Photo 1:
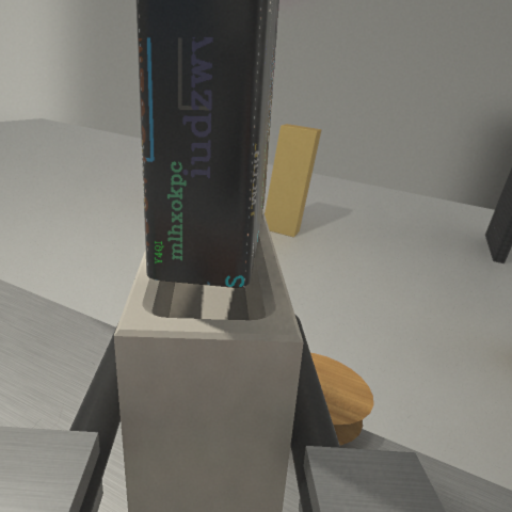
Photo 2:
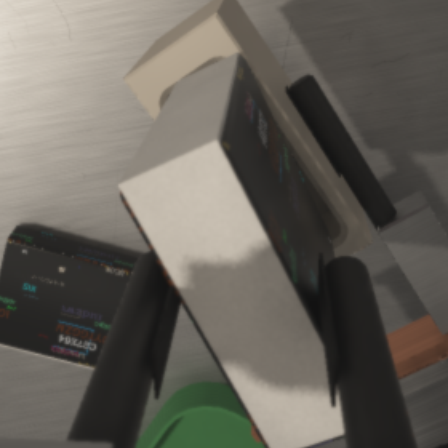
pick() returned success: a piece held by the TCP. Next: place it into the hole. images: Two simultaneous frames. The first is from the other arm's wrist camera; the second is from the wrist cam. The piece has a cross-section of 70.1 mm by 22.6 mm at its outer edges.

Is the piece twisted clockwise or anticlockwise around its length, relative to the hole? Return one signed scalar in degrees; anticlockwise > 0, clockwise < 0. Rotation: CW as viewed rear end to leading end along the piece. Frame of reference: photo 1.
-8

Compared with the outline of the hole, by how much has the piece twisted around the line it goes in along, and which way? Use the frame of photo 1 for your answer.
Clockwise, 8°.

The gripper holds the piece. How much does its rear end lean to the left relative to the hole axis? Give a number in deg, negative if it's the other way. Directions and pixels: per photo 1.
0

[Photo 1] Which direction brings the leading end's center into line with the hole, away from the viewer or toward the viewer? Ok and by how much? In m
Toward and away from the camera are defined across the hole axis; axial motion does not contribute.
toward, 0.0022 m

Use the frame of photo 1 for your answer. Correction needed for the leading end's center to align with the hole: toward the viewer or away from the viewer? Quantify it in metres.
toward, 0.0022 m

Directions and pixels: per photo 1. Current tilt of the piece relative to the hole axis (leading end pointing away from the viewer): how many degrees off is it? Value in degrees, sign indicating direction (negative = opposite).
-1

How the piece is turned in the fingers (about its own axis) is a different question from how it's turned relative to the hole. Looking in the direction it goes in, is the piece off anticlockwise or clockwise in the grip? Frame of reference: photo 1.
anticlockwise

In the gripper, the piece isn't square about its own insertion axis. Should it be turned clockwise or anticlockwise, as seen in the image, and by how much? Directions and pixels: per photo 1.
clockwise, 26°

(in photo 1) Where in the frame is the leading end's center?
(218, 228)

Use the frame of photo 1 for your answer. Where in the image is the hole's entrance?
(210, 246)

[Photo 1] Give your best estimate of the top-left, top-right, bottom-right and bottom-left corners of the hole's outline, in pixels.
(176, 205), (246, 207), (268, 315), (149, 312)

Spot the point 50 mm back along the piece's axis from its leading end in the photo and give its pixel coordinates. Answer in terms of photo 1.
(224, 27)

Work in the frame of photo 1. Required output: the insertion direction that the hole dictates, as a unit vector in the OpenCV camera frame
[0.00, 0.91, 0.41]

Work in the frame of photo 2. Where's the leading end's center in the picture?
(257, 166)

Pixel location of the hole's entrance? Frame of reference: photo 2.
(256, 170)

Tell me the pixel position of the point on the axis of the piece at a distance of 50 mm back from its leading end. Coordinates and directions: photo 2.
(253, 235)

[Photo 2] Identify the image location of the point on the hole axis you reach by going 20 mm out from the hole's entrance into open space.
(255, 194)

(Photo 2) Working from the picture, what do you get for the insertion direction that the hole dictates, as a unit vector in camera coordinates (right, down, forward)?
[0.07, -0.36, 0.93]

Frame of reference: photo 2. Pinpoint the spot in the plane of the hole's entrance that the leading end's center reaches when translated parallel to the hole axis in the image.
(257, 161)

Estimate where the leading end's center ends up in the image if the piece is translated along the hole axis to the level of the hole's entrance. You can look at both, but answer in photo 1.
(217, 243)
